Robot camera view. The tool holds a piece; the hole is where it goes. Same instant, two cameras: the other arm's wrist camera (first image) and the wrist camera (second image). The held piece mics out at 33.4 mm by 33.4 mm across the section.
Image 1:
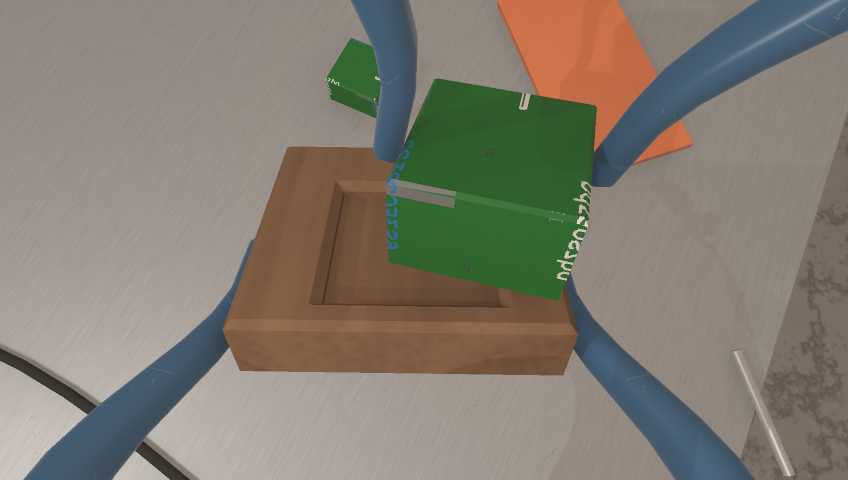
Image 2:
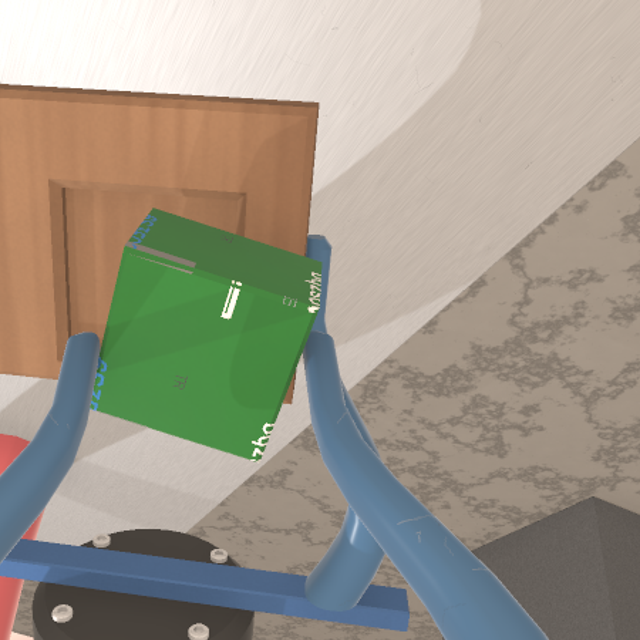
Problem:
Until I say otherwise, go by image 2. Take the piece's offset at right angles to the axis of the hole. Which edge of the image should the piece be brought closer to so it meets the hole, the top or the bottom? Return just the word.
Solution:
top

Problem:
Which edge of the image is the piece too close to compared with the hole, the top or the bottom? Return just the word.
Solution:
bottom

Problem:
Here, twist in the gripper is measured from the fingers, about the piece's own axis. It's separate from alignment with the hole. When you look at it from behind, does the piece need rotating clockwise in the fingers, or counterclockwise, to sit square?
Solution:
counterclockwise

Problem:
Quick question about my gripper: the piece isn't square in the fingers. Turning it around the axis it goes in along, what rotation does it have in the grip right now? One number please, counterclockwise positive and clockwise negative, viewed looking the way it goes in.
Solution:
-16°

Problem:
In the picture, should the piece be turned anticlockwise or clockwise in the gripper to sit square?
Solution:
anticlockwise

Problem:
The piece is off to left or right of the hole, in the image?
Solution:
Right

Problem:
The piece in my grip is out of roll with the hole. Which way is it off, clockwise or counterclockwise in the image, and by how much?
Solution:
Clockwise, by 14°.

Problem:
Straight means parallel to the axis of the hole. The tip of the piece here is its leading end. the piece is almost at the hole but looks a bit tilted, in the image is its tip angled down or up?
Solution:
its tip is angled up.
